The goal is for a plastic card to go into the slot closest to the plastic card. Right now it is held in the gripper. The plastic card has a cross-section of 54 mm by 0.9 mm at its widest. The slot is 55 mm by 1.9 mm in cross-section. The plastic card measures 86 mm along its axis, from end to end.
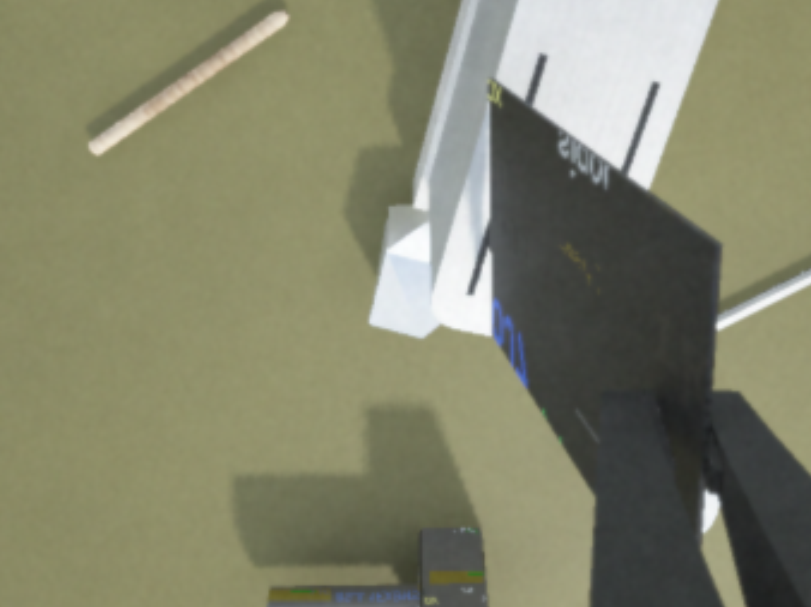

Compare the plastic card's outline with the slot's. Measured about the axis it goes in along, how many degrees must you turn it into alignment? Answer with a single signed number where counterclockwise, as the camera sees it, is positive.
-15 degrees

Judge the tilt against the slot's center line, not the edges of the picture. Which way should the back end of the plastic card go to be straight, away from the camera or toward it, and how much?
Away from the camera, 3 degrees.

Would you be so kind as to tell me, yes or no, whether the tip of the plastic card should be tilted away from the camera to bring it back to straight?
No

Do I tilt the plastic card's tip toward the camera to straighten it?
Yes.

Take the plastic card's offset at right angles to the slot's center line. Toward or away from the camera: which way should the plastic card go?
Toward the camera

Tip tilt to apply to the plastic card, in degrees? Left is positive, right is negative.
-13°

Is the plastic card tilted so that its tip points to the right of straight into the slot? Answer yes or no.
no

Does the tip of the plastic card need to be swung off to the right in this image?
Yes.

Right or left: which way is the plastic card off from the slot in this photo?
It's off to the left.

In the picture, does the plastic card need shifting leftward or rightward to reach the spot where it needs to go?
It needs shifting rightward.
